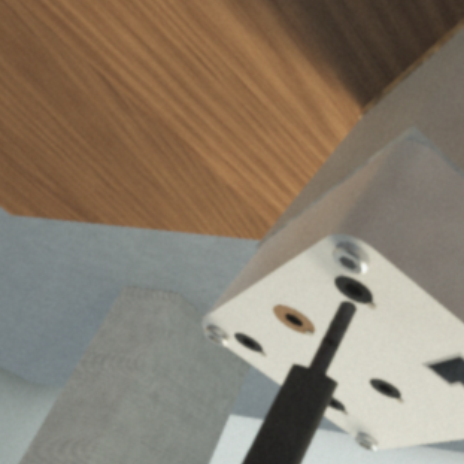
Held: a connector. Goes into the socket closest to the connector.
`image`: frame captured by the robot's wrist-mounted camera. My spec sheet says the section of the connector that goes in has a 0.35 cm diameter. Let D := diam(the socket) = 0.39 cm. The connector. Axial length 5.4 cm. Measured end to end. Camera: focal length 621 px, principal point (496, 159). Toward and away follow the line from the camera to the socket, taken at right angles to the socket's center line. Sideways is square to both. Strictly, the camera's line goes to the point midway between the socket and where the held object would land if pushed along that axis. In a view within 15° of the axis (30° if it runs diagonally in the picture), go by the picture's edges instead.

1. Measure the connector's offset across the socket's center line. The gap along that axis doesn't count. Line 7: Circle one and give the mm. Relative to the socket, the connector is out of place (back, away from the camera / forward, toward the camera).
Back, away from the camera, 1.9 mm
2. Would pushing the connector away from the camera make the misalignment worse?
Yes
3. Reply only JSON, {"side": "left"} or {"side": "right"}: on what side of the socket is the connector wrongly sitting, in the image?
{"side": "right"}
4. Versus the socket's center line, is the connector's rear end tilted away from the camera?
Yes
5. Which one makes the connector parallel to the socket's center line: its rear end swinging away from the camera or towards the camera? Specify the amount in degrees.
10 deg towards
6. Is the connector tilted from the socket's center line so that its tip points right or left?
Left
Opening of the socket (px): (353, 289)
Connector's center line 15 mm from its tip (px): (312, 379)
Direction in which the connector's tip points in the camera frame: [0.31, -0.78, 0.54]
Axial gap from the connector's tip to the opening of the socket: 1.8 mm
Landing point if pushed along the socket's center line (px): (354, 295)
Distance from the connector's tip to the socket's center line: 2.1 mm
